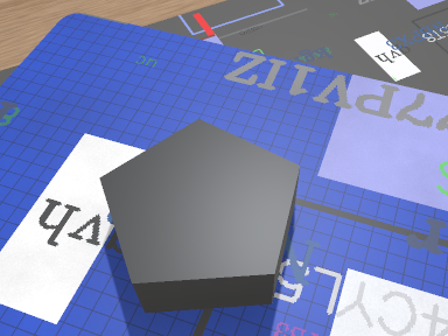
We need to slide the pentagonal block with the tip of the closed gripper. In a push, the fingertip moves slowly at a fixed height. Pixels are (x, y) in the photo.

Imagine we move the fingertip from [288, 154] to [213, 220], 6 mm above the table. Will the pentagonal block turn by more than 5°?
No.
